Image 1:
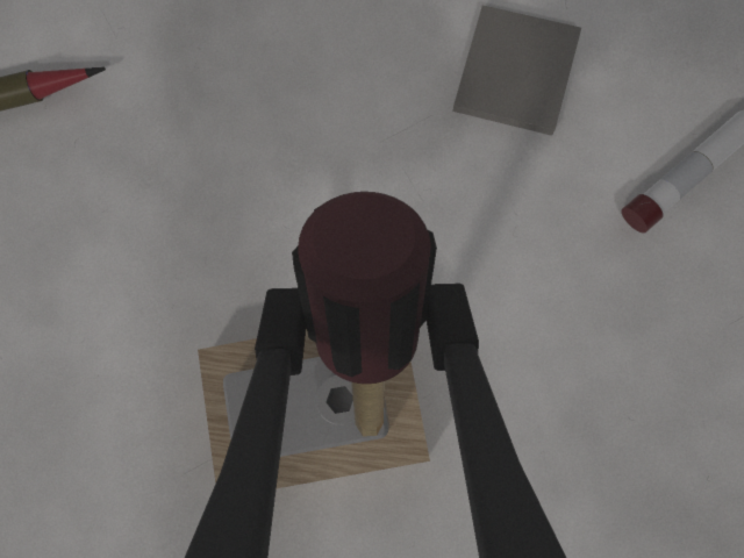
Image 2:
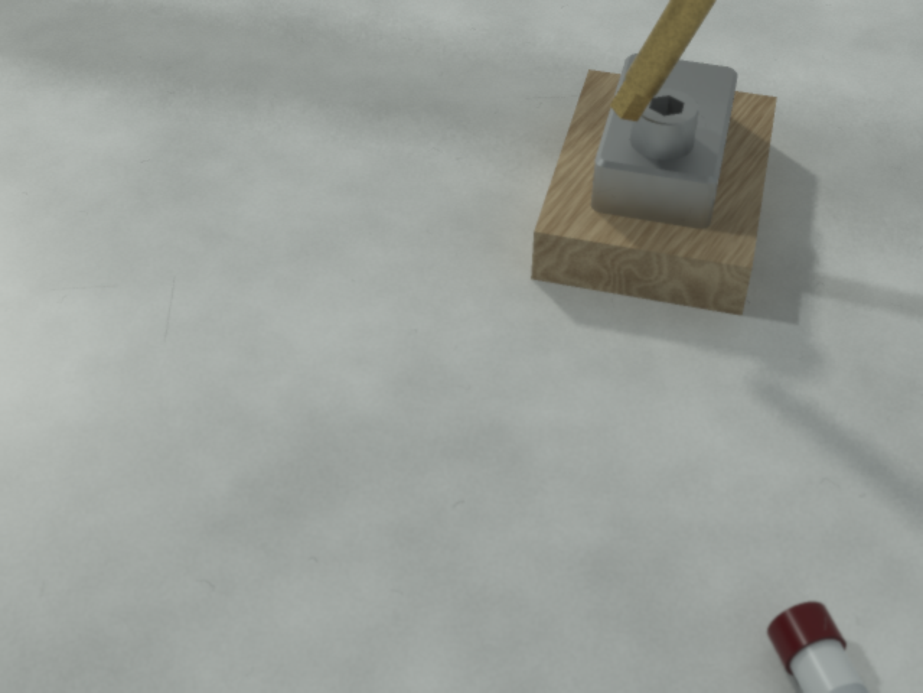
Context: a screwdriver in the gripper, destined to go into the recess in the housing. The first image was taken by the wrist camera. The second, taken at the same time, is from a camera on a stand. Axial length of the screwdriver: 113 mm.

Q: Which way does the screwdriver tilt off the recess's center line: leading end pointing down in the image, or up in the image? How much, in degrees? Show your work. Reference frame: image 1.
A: Leading end at (369, 424)
50 mm back along its center line: (367, 367)
If it were straight, that would be at (356, 437)
The difference has a component of 70.0 px up in the image
At about 3.88 px/mm, that's 70.0 / 3.88 = 18.0 mm
Its back end leans asin(18.0 / 50) = 21° that way, so its leading end points down in the image
Answer: Down, 21 degrees

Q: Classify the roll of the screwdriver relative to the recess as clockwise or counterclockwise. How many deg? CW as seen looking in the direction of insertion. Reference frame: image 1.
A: Clockwise, 8 degrees

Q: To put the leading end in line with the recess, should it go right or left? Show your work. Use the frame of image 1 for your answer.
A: Leading end at (369, 424), recess at (340, 399)
Gap along the axis ≈ 2.5 mm
Pushed straight in, it lands at (369, 424)
Its miss has a component of 29.9 px right
Scale that way ≈ 2.93 px/mm
Offset = 29.9 / 2.93 = 10.2 mm
Answer: Left

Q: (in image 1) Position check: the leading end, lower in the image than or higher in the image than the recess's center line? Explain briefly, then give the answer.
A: Leading end at (369, 424), recess at (340, 399)
Gap along the axis ≈ 2.5 mm
Pushed straight in, it lands at (369, 424)
Its miss has a component of 24.1 px down in the image
Scale that way ≈ 3.01 px/mm
Offset = 24.1 / 3.01 = 8.0 mm
Answer: Lower

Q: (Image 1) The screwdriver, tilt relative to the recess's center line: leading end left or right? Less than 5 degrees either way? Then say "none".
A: none

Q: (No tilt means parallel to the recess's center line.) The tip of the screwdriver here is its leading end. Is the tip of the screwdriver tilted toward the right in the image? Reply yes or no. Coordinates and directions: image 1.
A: no
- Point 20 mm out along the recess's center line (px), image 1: (332, 401)
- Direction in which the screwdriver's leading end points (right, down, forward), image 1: [0.01, 0.51, 0.86]
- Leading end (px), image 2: (625, 109)
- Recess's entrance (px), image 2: (666, 105)
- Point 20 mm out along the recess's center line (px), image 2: (676, 38)
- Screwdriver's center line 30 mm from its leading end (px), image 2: (677, 25)
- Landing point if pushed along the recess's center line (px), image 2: (624, 118)
